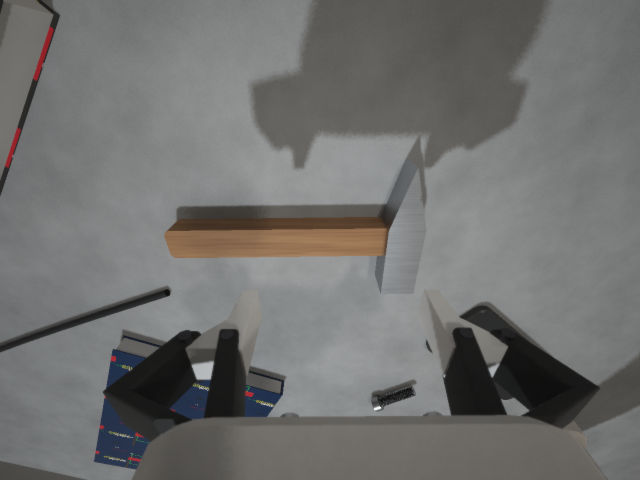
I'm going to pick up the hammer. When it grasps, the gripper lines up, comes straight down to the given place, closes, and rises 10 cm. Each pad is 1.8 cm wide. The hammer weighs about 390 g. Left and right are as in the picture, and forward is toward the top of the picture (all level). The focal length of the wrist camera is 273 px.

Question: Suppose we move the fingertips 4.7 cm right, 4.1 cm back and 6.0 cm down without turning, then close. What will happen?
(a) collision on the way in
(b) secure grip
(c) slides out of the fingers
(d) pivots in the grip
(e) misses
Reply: e

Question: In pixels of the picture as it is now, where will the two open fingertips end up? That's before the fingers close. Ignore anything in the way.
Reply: [345, 288] and [448, 288]
